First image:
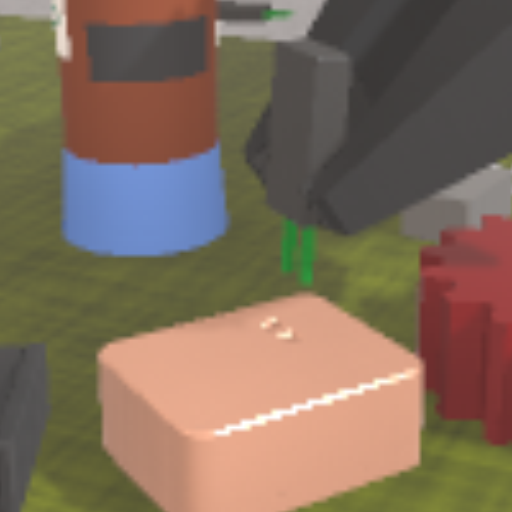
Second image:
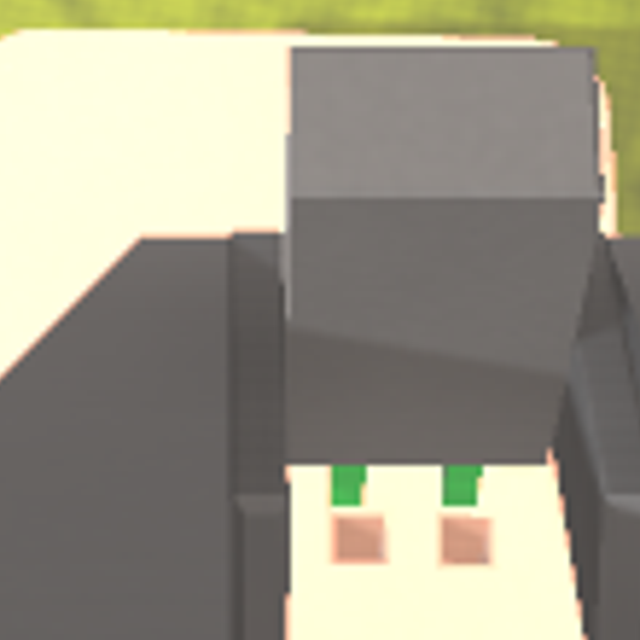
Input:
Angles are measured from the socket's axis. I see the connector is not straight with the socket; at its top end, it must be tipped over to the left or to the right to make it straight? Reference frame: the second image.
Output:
It must be tipped to the right.
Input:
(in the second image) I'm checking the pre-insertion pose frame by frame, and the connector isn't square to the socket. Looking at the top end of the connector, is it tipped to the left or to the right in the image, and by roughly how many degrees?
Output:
To the left, about 2°
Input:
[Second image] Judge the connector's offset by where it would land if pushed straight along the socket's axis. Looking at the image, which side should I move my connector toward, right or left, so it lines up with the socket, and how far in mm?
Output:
Right, 1 mm
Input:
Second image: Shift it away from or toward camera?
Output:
Away
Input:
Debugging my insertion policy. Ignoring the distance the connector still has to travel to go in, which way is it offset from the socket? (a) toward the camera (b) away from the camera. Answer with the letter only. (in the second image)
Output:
a
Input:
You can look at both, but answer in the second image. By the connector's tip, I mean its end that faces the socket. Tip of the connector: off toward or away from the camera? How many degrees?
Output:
Away, 3°
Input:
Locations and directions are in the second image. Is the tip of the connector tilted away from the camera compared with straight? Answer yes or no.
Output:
yes
